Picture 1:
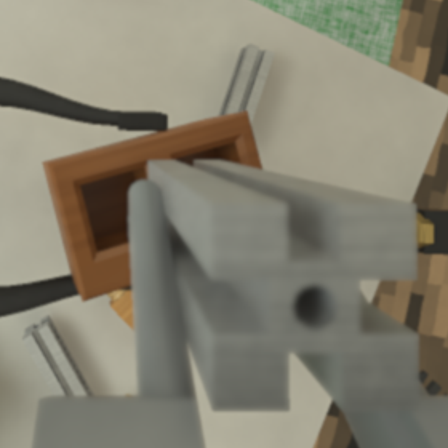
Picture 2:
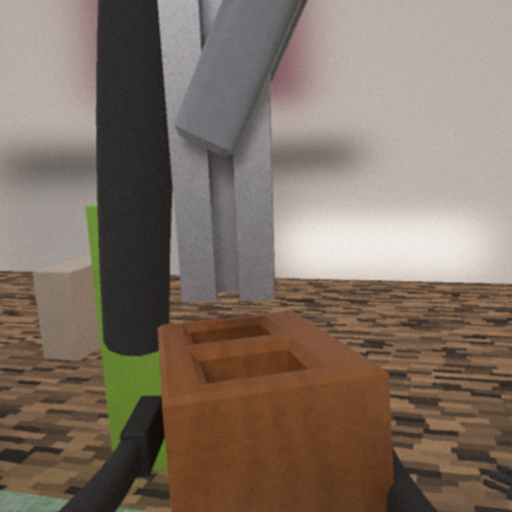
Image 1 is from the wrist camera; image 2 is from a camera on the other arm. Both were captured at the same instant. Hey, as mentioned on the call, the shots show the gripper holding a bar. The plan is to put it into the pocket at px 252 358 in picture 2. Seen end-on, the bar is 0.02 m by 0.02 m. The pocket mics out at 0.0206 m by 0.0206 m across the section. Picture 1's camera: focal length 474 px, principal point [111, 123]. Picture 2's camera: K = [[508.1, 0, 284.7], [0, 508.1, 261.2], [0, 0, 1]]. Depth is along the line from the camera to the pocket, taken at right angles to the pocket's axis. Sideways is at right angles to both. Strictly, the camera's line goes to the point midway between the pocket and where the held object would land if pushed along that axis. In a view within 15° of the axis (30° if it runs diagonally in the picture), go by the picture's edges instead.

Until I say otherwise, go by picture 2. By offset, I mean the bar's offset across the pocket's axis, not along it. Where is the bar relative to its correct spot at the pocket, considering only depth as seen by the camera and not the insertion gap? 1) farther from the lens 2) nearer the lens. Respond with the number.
1
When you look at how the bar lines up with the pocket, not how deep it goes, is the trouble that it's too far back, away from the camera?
Yes
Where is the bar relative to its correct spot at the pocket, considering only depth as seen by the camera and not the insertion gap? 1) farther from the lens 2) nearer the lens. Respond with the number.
1
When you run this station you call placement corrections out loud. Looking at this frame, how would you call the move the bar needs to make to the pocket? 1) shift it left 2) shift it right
2
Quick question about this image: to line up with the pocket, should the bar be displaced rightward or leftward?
It should be displaced rightward.
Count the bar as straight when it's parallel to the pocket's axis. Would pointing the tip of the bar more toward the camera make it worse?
No
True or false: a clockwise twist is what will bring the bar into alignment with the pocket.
False
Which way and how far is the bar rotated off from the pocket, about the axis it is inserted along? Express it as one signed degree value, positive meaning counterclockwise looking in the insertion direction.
-15°
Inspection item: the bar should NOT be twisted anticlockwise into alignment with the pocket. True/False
False
